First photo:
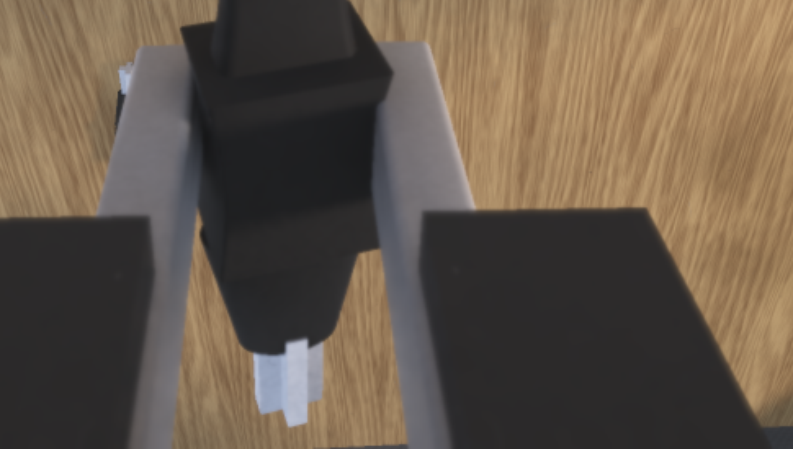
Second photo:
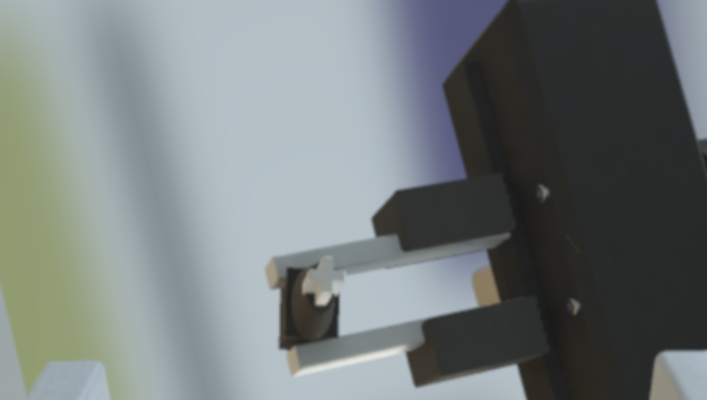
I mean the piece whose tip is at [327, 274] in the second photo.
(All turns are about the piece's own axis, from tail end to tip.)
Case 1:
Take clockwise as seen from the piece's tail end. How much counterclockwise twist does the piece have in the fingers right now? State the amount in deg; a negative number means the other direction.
+15
